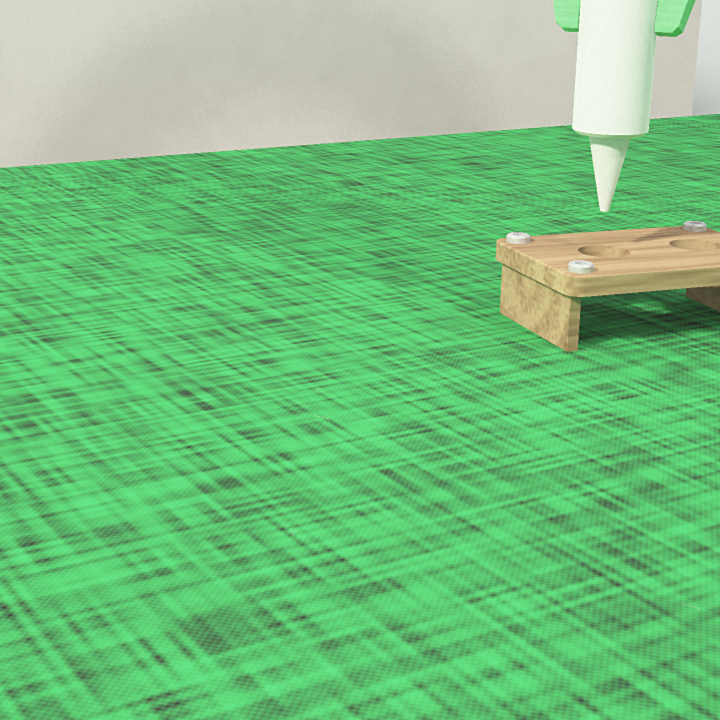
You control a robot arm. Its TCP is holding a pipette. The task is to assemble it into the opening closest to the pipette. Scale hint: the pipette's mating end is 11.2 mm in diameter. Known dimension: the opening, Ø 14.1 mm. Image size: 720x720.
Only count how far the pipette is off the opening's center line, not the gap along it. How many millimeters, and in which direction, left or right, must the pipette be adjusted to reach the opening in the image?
0.7 mm, right
